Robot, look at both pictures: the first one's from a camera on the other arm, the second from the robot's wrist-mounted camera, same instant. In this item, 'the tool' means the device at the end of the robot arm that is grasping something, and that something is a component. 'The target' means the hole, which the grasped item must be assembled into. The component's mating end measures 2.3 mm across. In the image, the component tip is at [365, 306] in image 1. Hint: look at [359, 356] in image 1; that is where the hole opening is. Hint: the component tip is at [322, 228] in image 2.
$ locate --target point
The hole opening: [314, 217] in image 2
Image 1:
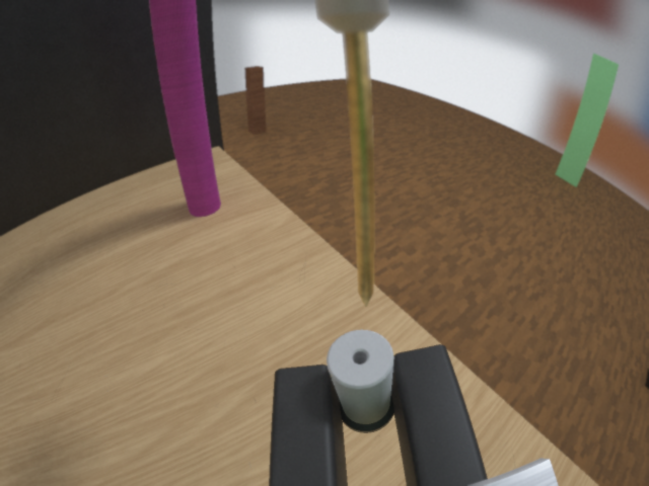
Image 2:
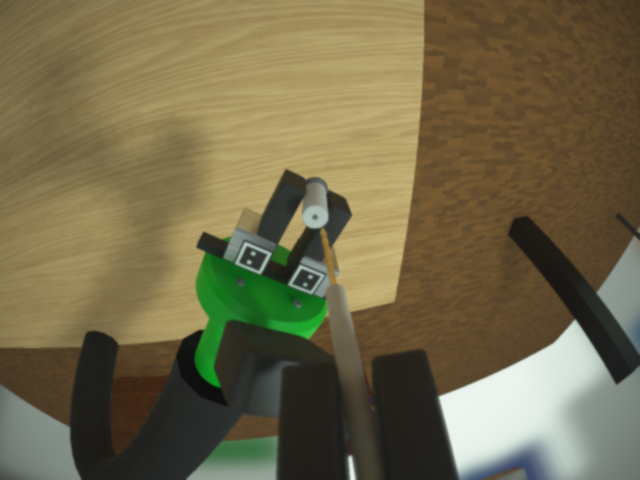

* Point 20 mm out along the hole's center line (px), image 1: [349, 284]
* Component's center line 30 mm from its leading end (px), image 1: [359, 97]
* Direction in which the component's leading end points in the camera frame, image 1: [0.10, 0.78, 0.62]
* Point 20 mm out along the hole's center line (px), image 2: [315, 242]
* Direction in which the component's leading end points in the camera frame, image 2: [-0.10, -0.56, 0.82]
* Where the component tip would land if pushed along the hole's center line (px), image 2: [321, 214]
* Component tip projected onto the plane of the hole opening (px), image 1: [369, 342]
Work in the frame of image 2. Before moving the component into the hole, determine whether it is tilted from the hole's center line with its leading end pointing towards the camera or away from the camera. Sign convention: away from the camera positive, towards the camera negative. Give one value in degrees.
0
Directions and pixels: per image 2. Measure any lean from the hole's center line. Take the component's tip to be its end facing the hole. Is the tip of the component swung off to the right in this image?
No.
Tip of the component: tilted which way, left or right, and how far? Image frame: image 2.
4° to the left
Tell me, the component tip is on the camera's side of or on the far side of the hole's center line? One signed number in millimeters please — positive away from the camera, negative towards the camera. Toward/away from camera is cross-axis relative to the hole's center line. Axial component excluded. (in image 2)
-1.3
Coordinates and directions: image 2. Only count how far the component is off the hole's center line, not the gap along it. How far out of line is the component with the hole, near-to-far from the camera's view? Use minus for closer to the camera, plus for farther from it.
-1.3 mm
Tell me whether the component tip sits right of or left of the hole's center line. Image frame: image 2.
Right
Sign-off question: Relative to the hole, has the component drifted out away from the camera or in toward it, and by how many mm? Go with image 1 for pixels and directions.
Out away from the camera, 2.8 mm
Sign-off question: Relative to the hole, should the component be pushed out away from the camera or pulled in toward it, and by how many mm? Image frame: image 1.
In toward the camera, 2.8 mm
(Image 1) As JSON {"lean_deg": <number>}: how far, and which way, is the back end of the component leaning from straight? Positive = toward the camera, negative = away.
{"lean_deg": -3}
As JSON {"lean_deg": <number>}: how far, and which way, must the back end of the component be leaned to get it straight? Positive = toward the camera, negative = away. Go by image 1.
{"lean_deg": 3}
